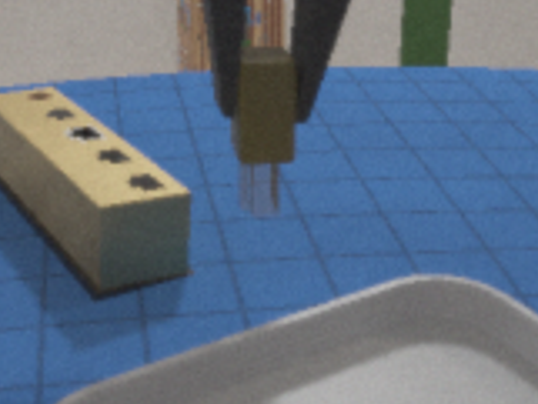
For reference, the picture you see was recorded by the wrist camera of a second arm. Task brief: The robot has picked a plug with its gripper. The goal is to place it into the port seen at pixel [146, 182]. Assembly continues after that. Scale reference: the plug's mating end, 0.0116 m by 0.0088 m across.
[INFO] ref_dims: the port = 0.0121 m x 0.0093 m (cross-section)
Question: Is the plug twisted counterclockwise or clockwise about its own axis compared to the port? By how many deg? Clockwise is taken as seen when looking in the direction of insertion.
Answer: Can't tell exactly from this view: probably between 41 degrees clockwise and 6 degrees clockwise. I'd look again from closer, or from another side.

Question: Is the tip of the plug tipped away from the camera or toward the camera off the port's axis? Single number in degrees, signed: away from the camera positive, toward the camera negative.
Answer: 2

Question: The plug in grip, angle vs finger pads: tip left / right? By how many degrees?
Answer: Right, 6 degrees

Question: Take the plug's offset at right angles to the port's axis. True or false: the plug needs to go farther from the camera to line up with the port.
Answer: True

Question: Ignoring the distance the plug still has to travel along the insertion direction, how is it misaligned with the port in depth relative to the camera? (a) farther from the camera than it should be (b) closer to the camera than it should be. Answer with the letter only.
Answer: b

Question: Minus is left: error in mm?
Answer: 31.4 mm

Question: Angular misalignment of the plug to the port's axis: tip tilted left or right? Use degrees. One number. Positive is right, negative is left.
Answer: 4

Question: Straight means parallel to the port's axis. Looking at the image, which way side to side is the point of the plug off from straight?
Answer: Right
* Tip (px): (261, 206)
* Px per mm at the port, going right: 3.5
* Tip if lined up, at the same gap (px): (147, 159)
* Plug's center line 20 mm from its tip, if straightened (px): (267, 134)
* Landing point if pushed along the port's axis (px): (259, 232)
